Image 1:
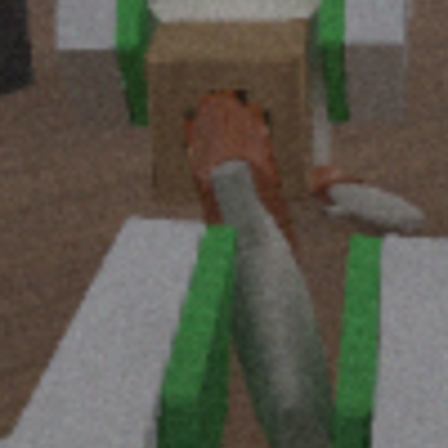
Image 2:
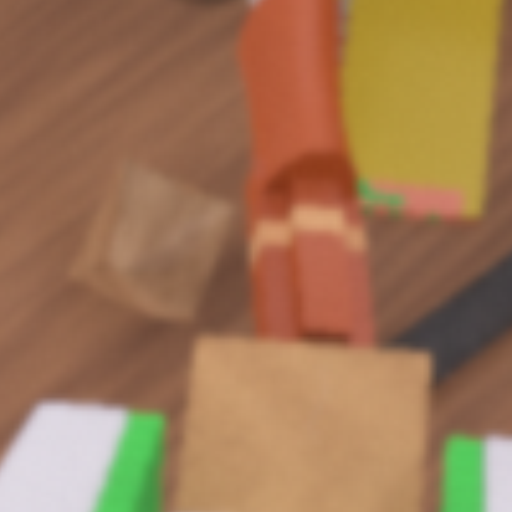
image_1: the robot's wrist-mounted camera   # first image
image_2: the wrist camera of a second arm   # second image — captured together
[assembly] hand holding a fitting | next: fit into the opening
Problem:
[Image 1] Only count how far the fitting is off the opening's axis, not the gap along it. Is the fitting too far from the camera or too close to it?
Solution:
Too close to the camera, by 1 mm.
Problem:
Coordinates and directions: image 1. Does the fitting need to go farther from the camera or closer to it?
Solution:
Farther from the camera, by 1 mm.
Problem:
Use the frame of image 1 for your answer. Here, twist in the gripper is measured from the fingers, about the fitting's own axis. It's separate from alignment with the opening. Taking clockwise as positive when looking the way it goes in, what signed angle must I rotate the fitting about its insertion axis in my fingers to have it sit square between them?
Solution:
18°
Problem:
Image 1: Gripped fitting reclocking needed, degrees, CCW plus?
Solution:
-18°
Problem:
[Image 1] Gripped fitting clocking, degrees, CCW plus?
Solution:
+18°
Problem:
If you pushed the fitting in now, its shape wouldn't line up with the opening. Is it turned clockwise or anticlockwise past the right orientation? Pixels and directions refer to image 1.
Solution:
It's turned anticlockwise past it.
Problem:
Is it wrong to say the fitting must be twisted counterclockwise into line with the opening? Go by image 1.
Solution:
Yes
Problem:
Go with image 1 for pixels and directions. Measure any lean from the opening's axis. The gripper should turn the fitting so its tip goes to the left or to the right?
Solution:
So the tip goes to the right.
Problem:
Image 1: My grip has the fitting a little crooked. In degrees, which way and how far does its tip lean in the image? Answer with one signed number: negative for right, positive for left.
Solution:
9°
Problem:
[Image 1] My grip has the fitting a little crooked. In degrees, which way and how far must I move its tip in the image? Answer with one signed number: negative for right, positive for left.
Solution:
-9°
